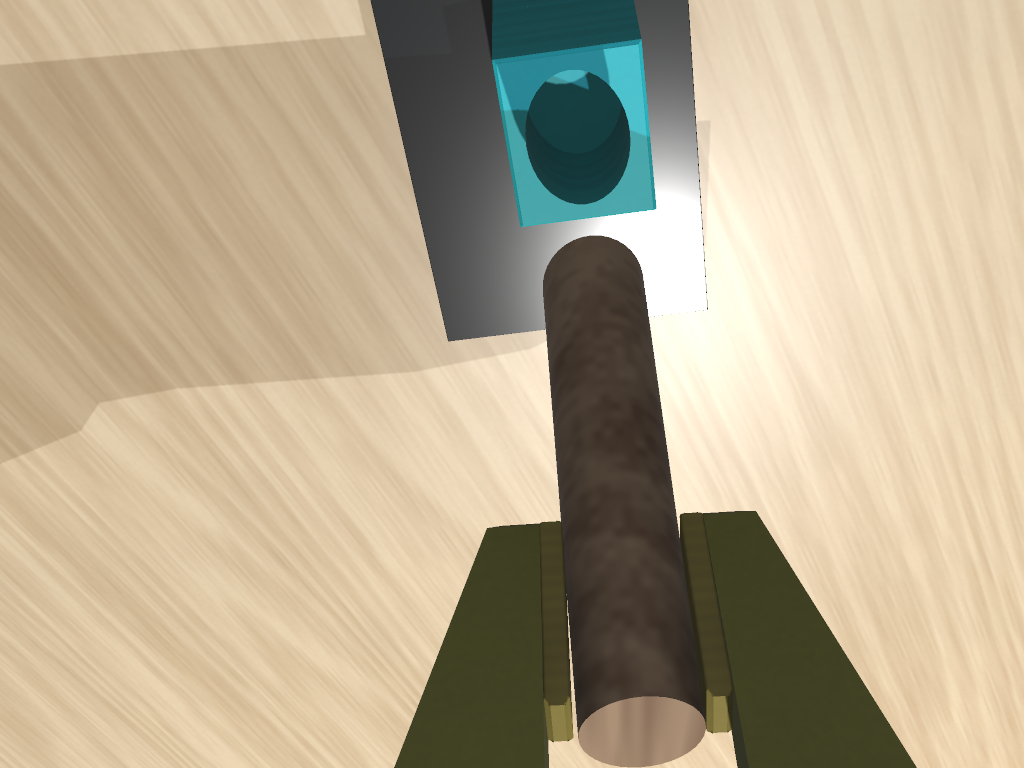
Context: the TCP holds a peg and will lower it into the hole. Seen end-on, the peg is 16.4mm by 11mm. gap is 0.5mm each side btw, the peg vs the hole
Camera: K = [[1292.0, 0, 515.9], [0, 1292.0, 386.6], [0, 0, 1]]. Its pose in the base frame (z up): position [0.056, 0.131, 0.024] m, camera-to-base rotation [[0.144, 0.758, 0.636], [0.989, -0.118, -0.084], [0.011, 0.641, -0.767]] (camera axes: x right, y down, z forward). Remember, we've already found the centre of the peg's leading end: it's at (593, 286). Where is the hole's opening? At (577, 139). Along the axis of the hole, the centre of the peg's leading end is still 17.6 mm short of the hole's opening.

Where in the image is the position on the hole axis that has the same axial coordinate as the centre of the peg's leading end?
(586, 222)
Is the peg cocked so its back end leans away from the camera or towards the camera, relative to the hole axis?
Away
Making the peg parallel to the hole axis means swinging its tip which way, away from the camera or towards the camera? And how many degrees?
14 degrees away
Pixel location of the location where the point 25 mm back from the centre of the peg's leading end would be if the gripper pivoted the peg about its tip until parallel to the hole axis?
(608, 442)
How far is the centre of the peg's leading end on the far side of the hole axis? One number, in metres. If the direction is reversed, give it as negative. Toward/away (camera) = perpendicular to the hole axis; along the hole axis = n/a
0.0083
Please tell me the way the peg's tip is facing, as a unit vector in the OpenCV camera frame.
[-0.05, -0.81, 0.59]
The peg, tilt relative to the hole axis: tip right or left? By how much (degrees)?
1 degree left
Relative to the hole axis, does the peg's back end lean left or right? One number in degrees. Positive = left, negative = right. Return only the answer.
-1
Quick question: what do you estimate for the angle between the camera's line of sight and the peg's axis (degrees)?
50
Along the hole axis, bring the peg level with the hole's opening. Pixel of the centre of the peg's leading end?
(584, 201)
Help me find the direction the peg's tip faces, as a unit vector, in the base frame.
[-0.25, 0.00, -0.97]
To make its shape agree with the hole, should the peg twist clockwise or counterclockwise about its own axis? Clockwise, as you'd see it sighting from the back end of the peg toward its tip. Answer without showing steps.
Counterclockwise
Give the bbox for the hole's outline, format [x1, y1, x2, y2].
[525, 69, 630, 204]
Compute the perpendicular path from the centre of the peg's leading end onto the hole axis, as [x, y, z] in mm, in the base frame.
[-8.3, 0.1, 0.0]
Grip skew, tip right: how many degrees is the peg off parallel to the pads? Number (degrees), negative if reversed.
-1
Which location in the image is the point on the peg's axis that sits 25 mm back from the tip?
(614, 482)
